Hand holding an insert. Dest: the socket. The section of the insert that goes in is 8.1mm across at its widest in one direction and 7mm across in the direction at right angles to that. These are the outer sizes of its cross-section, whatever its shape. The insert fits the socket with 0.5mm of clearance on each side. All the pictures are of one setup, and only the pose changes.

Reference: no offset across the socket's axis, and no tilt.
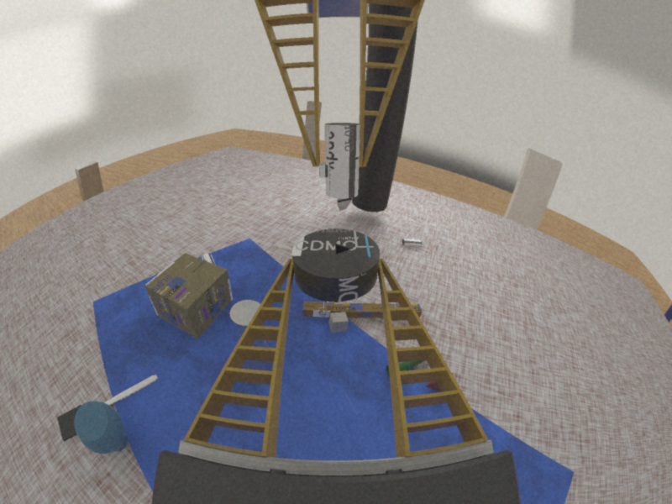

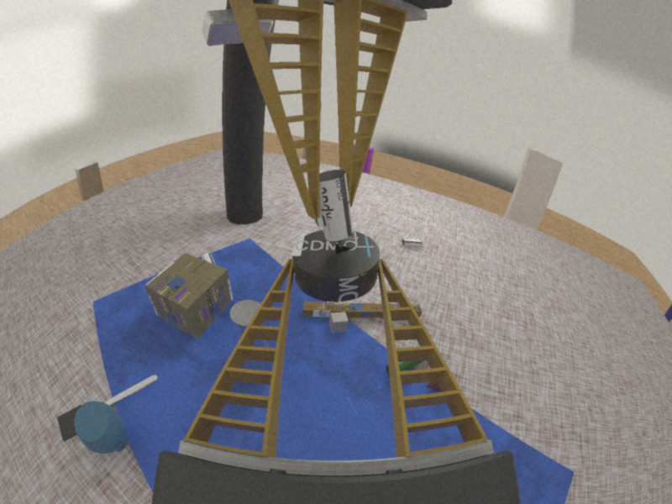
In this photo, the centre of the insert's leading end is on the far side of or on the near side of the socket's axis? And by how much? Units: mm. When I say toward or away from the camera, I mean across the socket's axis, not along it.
2.4 mm to the far side

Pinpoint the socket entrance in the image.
(341, 248)

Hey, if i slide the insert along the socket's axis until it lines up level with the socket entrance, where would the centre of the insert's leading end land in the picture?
(341, 246)

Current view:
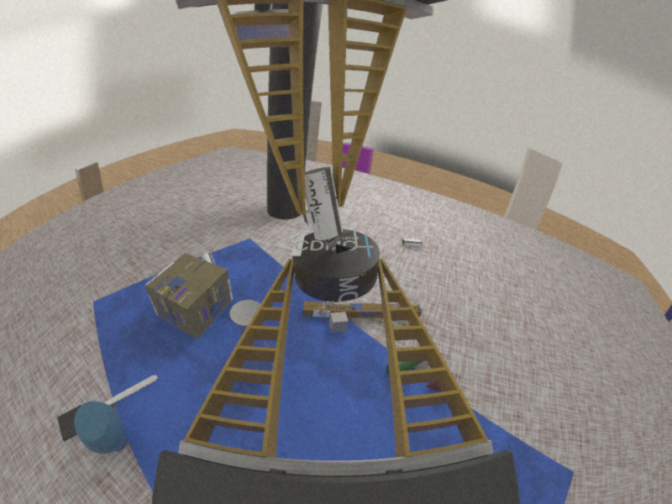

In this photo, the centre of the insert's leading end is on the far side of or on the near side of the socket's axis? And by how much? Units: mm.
0.9 mm to the near side

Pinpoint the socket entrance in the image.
(341, 248)

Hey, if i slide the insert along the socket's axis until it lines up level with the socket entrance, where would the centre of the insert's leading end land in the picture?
(331, 249)

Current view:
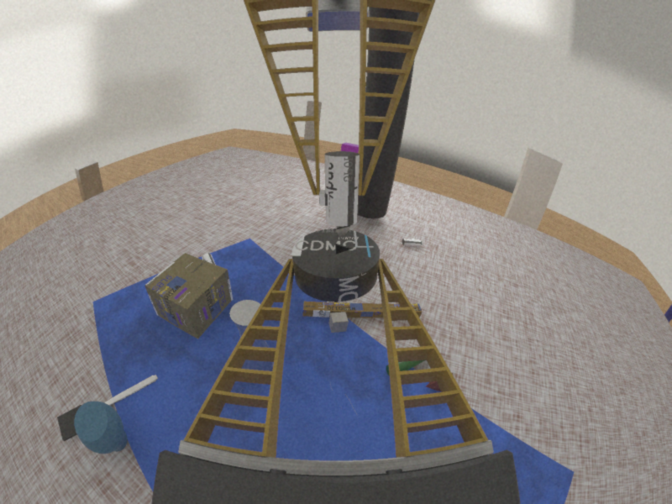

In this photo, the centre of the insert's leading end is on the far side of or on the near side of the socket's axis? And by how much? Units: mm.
2.2 mm to the near side

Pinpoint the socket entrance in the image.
(341, 248)

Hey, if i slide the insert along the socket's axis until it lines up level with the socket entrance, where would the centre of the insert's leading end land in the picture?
(341, 250)

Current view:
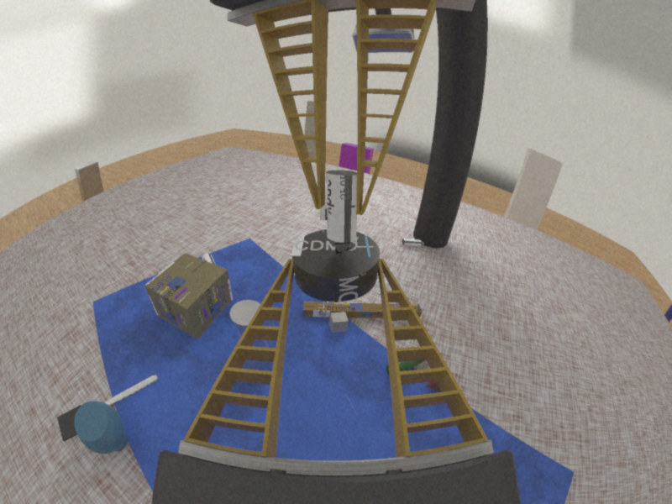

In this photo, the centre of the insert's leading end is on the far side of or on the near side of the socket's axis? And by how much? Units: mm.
2.7 mm to the near side

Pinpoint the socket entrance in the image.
(341, 248)

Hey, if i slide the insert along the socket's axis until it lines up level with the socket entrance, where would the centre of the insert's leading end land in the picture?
(341, 251)
